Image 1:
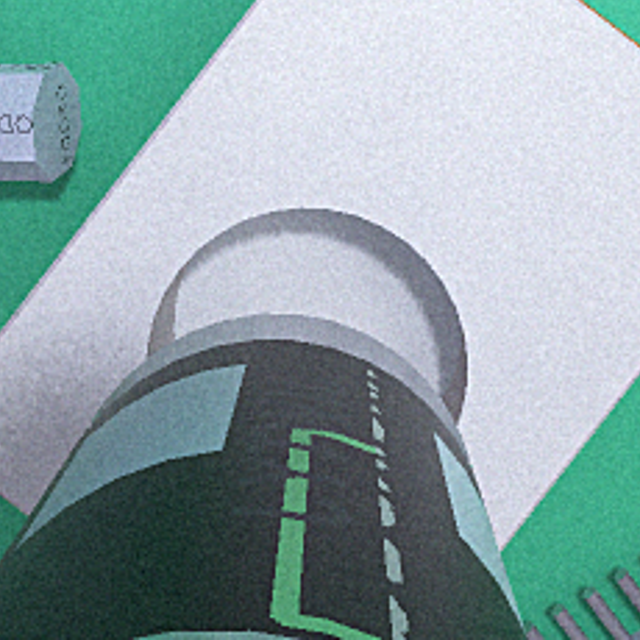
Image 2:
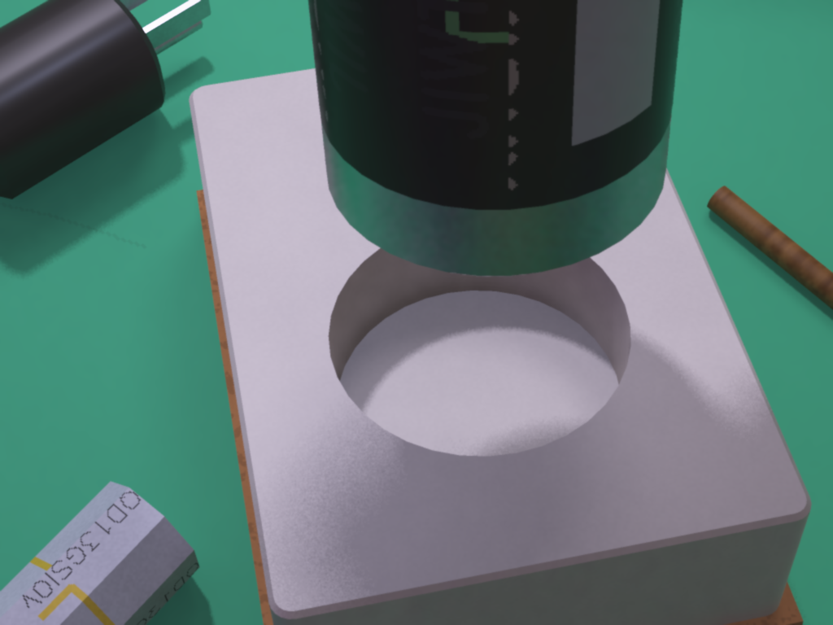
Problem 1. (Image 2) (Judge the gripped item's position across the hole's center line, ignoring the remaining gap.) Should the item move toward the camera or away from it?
away
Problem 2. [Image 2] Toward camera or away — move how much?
1.9 mm away from the camera.
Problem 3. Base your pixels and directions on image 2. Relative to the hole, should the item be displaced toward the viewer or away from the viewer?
Away from the viewer
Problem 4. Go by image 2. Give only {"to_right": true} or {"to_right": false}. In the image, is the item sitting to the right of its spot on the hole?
{"to_right": true}
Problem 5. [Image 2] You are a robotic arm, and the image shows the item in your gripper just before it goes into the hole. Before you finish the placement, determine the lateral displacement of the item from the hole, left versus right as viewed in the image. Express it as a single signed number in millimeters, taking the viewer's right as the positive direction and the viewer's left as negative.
+2.3 mm
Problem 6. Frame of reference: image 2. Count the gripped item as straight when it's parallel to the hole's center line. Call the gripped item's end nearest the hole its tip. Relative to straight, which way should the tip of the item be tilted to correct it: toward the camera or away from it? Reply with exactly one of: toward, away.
away
